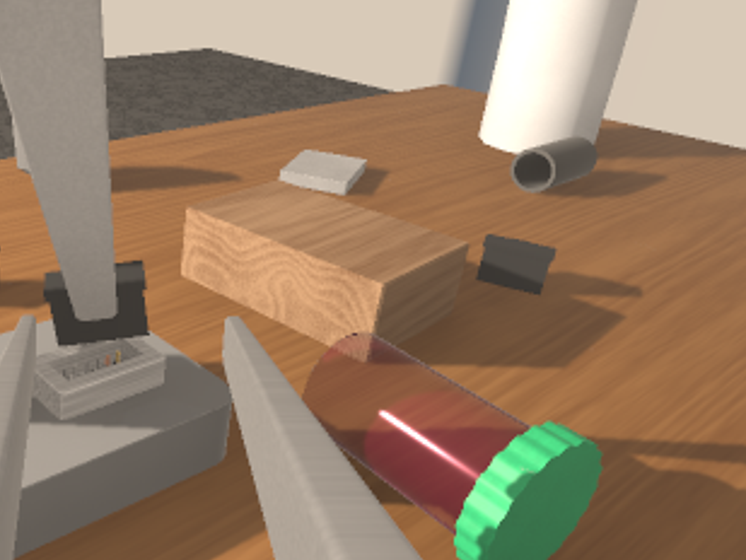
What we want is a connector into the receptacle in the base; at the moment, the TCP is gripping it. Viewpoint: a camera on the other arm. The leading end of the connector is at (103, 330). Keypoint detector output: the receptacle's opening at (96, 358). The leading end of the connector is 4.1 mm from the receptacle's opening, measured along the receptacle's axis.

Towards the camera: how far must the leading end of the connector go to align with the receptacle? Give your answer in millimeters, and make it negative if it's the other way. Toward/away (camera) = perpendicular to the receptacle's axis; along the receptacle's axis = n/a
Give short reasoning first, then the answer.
Lower end at (103, 330), receptacle at (96, 358)
Gap along the axis ≈ 4.1 mm
Pushed straight in, it lands at (102, 346)
Its miss has a component of 12.4 px further from the camera
Scale that way ≈ 2.21 px/mm
Offset = 12.4 / 2.21 = 5.6 mm
So: 5.6

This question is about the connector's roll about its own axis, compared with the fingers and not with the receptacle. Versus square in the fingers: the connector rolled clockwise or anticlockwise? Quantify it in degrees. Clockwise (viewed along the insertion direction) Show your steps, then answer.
Across its lower end, its midline runs from (58, 336) to (147, 325)
Square in the fingers, that would run from (58, 336) to (147, 325)
So it's rolled about 0°
So: 0°

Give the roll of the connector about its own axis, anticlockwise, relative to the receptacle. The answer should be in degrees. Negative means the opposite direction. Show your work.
Across its lower end, its midline runs from (58, 336) to (147, 325)
Matched to the receptacle, that would run from (66, 351) to (138, 311)
So it's rolled about 34° clockwise
So: -34

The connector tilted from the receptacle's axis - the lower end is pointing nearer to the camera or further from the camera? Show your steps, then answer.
Lower end at (103, 330)
10 mm back along its center line: (97, 295)
If it were straight, that would be at (105, 292)
The difference has a component of 2.8 px nearer to the camera
At about 1.98 px/mm, that's 2.8 / 1.98 = 1.4 mm
Its rear end leans asin(1.4 / 10) = 8° that way, so its lower end points further from the camera
So: further

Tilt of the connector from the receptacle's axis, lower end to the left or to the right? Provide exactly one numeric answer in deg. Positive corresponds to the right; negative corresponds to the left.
10

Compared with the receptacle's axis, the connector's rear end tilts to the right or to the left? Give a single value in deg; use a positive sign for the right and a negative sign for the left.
-10
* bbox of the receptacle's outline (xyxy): [46, 338, 144, 380]
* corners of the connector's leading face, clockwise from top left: (58, 325), (146, 314), (149, 336), (58, 347)
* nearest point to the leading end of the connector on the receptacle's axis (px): (96, 342)
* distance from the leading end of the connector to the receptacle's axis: 5.7 mm
